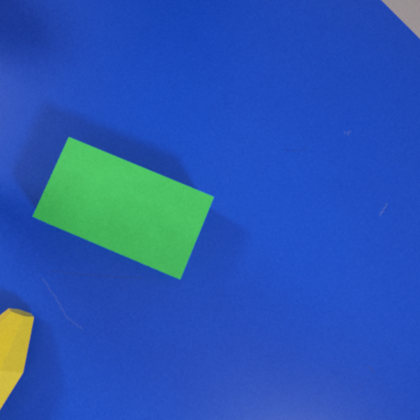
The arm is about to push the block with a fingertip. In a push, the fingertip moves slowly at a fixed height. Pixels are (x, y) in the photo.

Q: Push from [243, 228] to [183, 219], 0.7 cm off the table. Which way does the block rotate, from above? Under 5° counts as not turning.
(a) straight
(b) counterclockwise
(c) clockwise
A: a
